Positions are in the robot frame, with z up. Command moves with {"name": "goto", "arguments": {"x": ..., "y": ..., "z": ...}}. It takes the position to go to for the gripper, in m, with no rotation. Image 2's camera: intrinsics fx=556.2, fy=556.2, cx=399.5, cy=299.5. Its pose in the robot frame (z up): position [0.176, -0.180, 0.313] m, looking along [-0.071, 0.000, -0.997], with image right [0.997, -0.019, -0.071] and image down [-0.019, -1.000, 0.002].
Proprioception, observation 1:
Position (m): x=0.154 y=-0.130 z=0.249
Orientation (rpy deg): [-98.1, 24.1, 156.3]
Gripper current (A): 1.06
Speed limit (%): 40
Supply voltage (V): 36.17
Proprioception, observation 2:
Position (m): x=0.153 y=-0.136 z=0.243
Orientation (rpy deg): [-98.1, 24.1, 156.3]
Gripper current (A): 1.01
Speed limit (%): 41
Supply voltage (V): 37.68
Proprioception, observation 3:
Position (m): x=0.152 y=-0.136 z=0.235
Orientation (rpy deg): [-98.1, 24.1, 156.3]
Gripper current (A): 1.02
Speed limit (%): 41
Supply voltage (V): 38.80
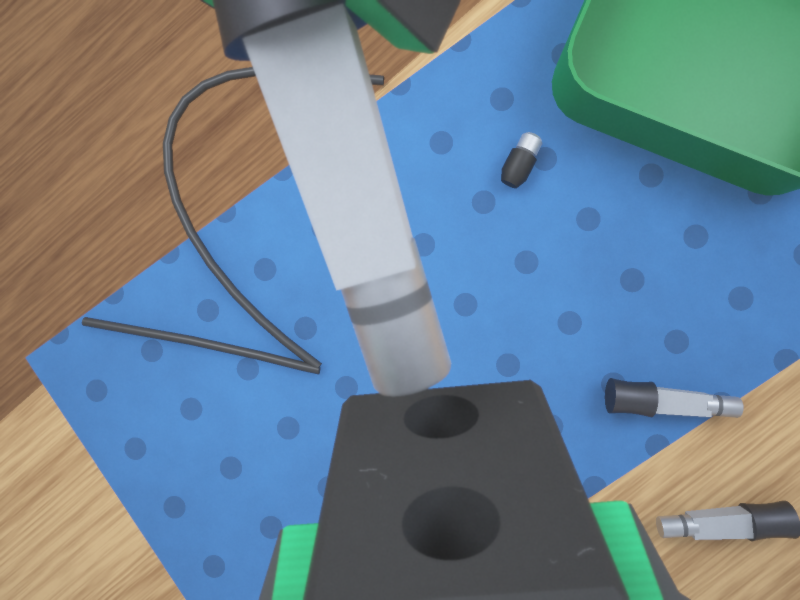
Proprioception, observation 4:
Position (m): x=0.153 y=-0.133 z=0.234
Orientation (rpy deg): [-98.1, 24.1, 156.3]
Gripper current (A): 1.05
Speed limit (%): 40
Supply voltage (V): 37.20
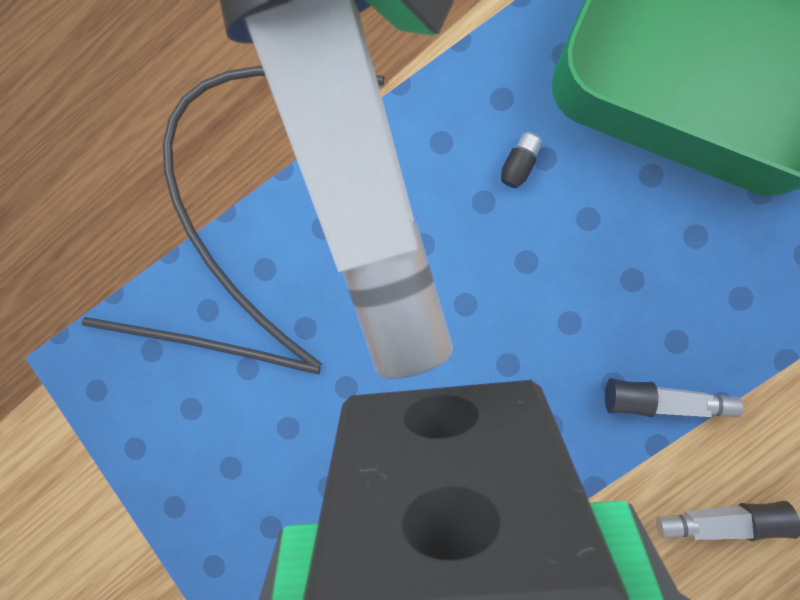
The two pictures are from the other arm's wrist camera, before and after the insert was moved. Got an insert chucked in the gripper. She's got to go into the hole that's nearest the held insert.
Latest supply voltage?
37.20 V
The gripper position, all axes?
x=0.153 y=-0.133 z=0.234
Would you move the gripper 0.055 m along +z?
{"name": "goto", "arguments": {"x": 0.153, "y": -0.133, "z": 0.289}}
